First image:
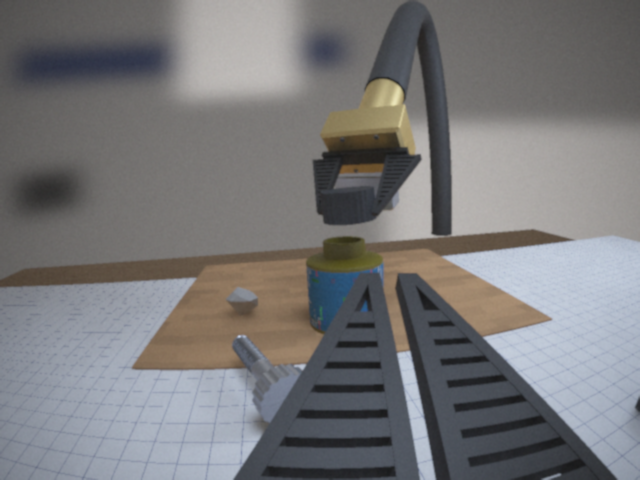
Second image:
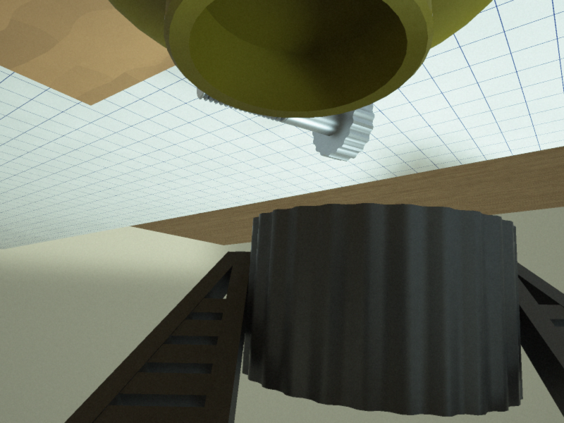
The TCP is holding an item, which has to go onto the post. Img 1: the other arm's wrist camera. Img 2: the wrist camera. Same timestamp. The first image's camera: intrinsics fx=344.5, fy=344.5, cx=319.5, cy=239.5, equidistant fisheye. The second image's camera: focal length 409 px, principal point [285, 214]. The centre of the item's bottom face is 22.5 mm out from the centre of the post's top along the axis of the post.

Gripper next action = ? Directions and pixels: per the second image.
Tilt the item's tail end 3° right and 3° towards the camera, pivoting on its leading end. Move the item 12.8 mm left and 21.5 mm towards the camera. Then guide it straight on.
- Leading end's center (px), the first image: [350, 219]
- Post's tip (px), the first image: [343, 239]
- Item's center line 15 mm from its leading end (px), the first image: [348, 202]
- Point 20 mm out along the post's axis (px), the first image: [343, 219]
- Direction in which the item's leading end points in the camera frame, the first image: [0.11, 0.97, 0.23]
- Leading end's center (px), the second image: [375, 228]
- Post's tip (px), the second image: [297, 60]
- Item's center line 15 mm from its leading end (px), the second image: [373, 309]
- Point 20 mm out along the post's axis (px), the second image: [295, 182]
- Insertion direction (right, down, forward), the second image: [0.02, -0.97, 0.24]
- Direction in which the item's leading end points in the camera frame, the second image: [0.06, -0.98, 0.18]
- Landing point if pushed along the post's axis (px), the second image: [371, 120]
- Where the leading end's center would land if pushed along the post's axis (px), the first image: [350, 245]

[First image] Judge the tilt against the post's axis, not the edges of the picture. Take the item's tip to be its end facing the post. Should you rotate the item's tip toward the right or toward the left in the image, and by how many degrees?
Toward the left, 4°
